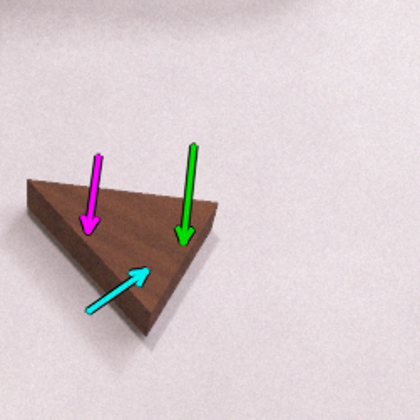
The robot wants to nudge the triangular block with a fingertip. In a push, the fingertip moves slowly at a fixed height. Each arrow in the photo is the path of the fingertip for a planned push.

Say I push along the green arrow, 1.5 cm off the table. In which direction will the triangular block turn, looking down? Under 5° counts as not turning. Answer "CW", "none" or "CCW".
CW

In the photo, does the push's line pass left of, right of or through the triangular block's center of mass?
Right of it

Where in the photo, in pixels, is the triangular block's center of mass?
[129, 243]

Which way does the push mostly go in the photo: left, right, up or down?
down

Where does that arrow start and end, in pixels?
From [193, 146] to [183, 242]
